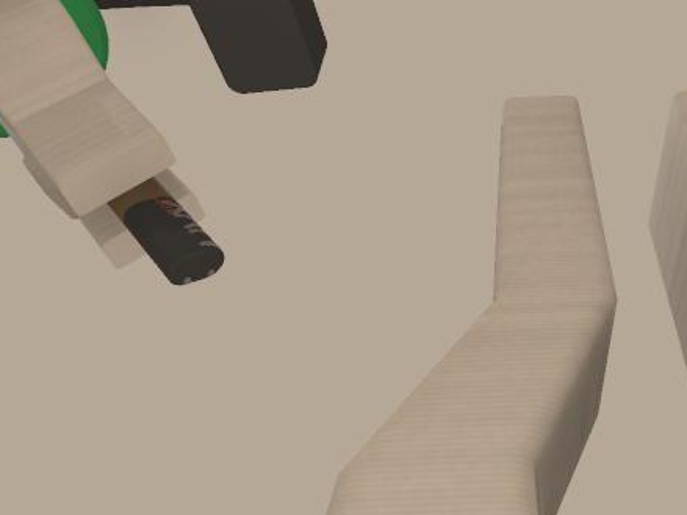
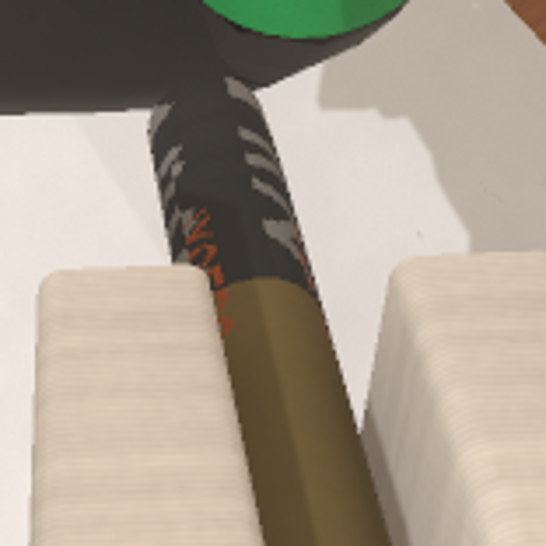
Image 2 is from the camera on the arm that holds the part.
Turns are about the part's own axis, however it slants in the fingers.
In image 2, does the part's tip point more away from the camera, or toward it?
Away
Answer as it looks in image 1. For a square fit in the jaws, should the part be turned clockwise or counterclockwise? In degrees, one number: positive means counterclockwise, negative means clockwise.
22
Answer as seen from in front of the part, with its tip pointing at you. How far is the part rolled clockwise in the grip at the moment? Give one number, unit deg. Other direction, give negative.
22
